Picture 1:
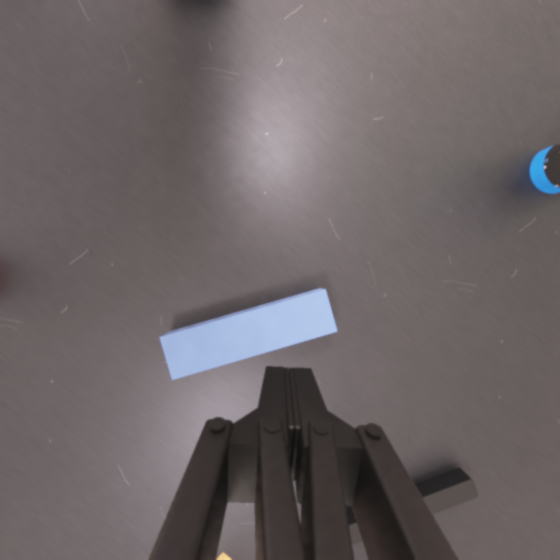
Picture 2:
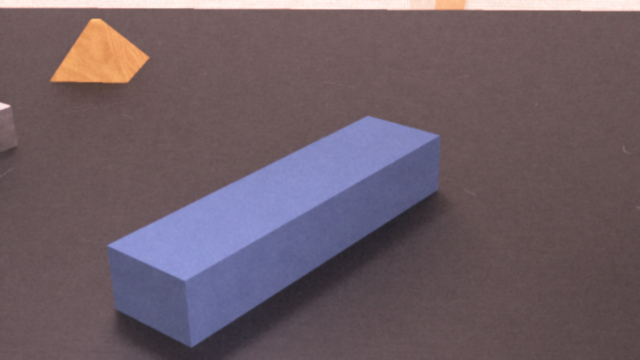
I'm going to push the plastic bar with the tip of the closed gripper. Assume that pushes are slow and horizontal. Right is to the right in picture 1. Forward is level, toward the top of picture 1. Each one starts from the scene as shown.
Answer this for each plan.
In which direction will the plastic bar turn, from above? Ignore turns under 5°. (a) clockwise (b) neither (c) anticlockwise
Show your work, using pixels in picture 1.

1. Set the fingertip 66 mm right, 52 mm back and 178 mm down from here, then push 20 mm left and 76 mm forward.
Center of mass: [250, 331]
Path: [336, 366] to [318, 297]
Looking along the push, its line passes 80 mm right of the center of mass.
Pushing on the right turns it counterclockwise.
Answer: c

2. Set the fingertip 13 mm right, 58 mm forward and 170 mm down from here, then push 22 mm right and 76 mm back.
Center of mass: [250, 331]
Path: [288, 266] to [308, 337]
Looking along the push, its line passes 58 mm left of the center of mass.
Pushing on the left turns it clockwise.
Answer: a
